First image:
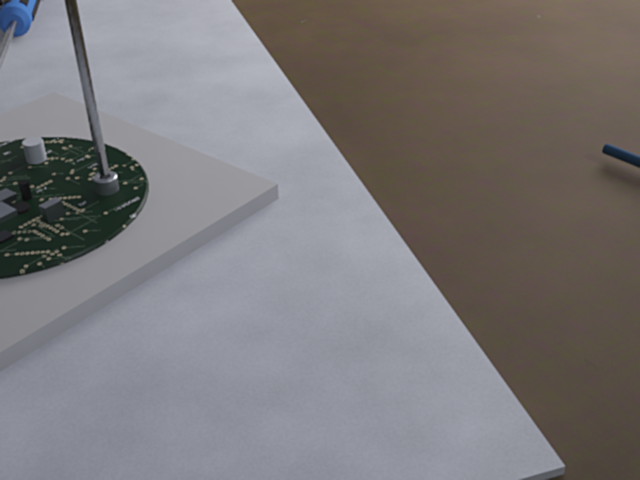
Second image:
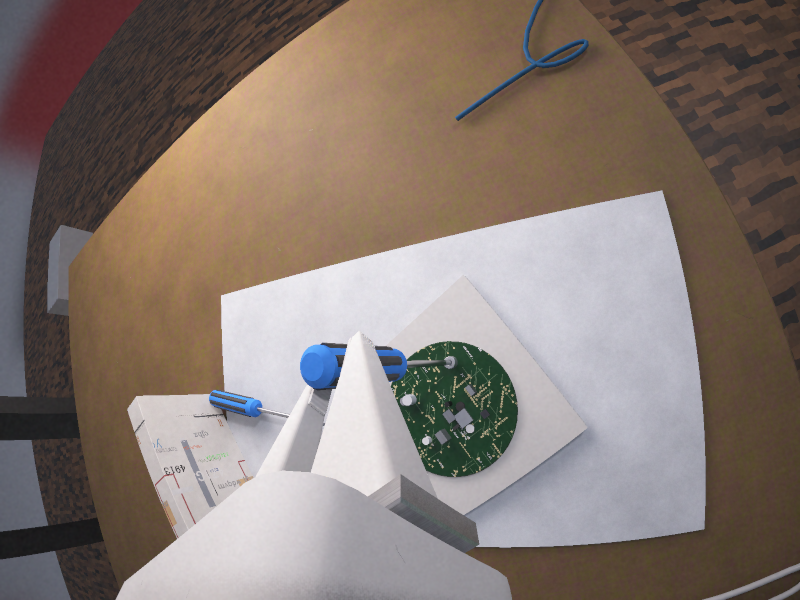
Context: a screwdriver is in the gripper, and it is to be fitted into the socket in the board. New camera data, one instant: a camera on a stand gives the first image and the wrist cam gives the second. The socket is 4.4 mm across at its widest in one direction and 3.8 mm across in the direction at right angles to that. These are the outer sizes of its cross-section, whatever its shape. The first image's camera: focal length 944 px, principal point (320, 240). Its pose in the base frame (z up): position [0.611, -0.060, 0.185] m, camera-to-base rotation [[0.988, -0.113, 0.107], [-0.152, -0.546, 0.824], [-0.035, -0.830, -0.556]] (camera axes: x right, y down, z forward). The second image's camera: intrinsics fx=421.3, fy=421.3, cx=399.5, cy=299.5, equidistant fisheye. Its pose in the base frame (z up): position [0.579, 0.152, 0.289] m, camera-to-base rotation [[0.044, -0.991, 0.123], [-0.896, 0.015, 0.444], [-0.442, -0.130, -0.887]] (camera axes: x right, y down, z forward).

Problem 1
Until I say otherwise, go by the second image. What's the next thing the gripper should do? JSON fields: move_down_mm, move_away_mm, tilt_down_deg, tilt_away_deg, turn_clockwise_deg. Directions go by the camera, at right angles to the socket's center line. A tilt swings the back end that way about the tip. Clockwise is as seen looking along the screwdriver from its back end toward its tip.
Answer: {"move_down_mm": 0.0, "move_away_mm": 0.0, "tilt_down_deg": 0, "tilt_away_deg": 0, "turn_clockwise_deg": 0}
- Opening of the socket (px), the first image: (104, 176)
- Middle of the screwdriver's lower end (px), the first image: (104, 173)
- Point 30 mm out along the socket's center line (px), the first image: (90, 101)
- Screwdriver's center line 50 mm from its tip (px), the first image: (79, 44)
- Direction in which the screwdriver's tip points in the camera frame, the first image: [0.04, 0.83, 0.56]
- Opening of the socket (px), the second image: (449, 362)
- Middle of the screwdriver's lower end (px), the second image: (448, 362)
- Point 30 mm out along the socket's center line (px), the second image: (432, 363)
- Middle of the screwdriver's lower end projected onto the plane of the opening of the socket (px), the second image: (449, 362)
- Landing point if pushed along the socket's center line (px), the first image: (104, 176)
